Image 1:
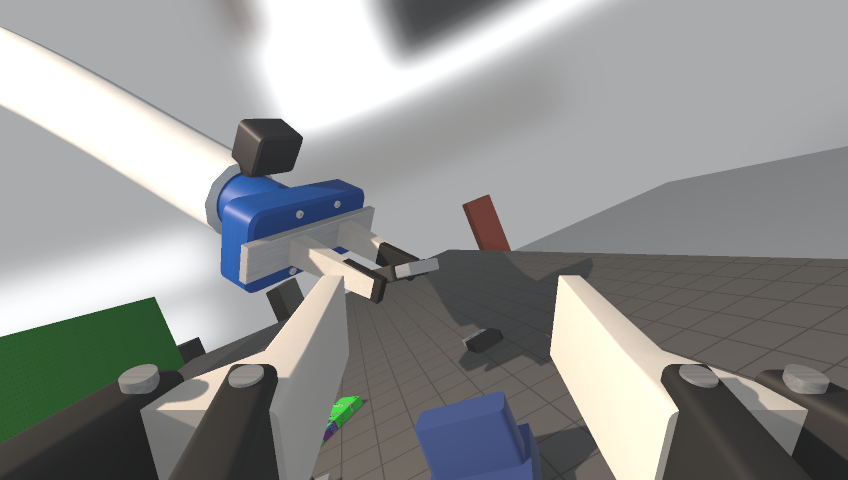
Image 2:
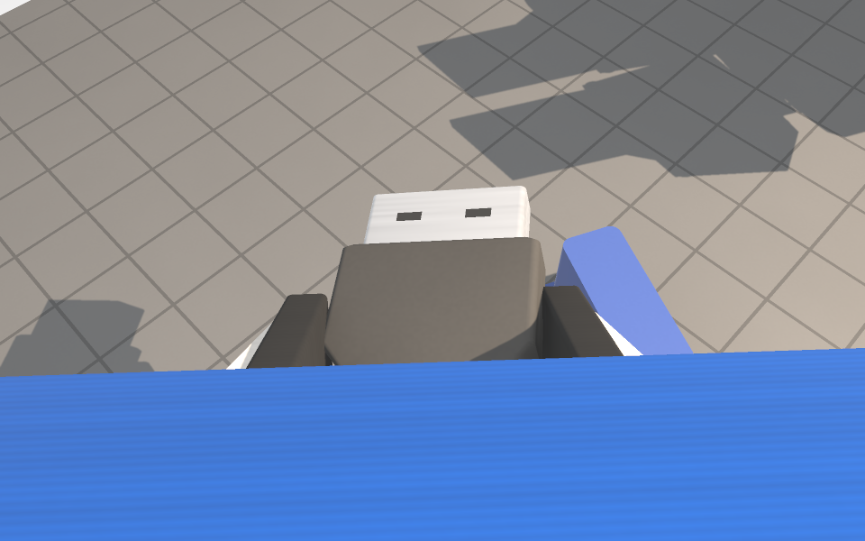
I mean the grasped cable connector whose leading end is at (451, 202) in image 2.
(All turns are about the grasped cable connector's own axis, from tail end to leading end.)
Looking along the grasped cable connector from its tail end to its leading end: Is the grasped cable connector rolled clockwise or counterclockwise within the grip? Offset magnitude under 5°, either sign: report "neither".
counterclockwise
